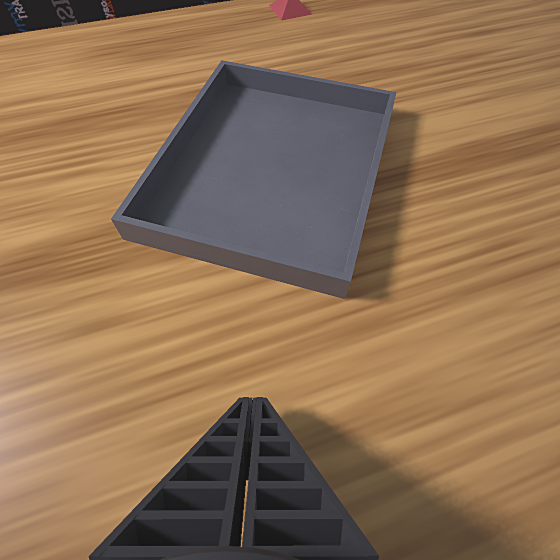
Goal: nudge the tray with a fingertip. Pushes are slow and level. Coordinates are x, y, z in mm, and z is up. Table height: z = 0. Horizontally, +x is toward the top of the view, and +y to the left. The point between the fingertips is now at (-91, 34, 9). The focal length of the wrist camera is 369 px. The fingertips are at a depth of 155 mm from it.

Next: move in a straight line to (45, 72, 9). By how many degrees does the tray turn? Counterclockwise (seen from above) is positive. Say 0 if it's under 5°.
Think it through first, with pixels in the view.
The push goes from (253, 414) to (199, 180).
In the view, it goes mostly up.
The center of mass is at (272, 164). Projected to the push's height, it's at (272, 159).
The push's line passes left of the center of mass.
Pushing up, left of the center of mass, turns it clockwise.
Answer: -22

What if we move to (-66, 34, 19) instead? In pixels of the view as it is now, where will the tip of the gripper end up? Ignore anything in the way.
(254, 348)

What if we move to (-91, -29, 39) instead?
(428, 398)
